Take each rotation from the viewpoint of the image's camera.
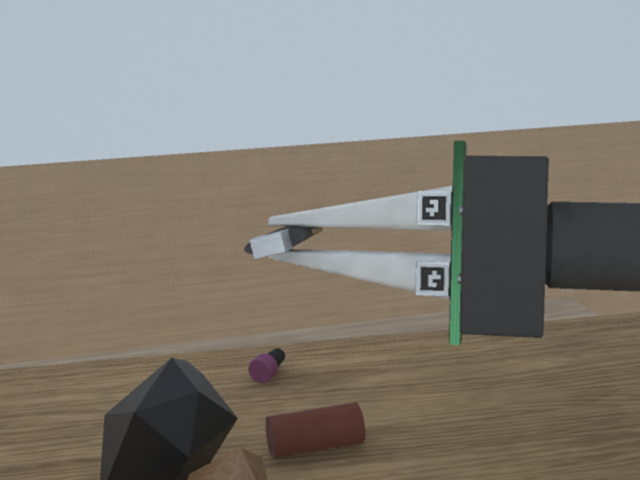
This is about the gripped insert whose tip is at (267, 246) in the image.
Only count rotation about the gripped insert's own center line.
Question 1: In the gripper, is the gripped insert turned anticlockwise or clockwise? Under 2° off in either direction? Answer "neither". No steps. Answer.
Anticlockwise
